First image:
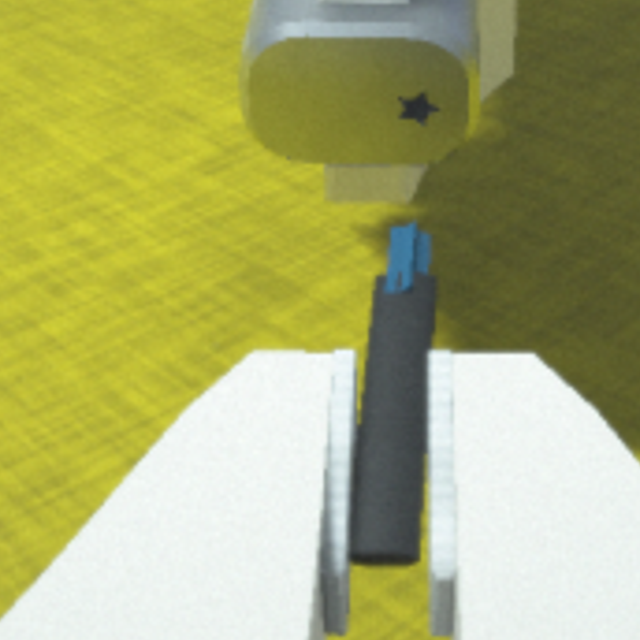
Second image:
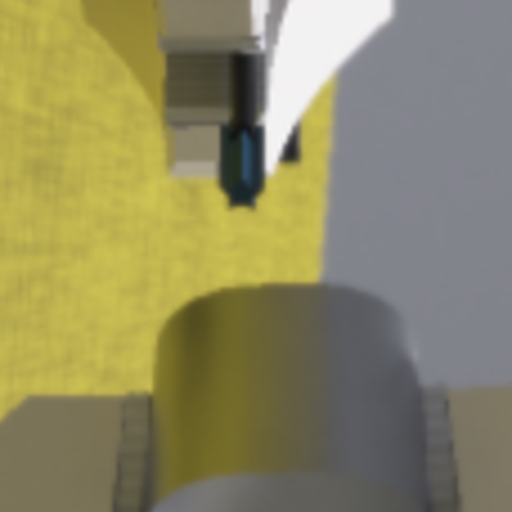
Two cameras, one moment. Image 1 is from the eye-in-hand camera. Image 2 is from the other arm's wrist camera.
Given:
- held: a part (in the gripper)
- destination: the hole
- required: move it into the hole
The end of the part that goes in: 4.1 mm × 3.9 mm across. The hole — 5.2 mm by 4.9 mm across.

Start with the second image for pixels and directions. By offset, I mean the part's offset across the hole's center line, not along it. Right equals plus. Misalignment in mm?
-2.9 mm
